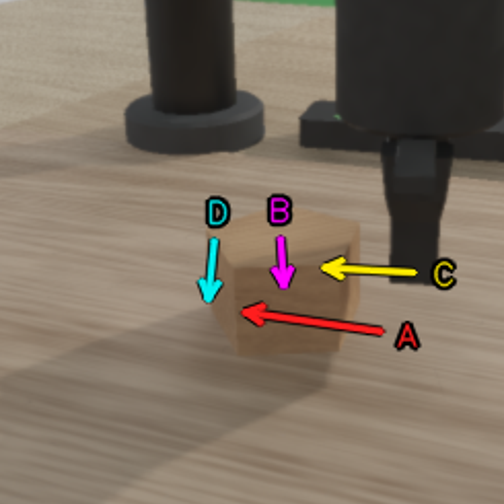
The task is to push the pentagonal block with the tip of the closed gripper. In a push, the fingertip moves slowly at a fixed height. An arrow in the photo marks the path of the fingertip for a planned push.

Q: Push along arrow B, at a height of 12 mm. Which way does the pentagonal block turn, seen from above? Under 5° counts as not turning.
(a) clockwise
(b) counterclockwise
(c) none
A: c

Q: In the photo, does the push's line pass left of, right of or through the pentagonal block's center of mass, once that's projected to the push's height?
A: Through it

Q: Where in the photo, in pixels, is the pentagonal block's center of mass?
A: (285, 278)

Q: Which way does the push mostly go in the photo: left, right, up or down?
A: down

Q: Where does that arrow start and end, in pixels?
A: From (280, 238) to (283, 285)
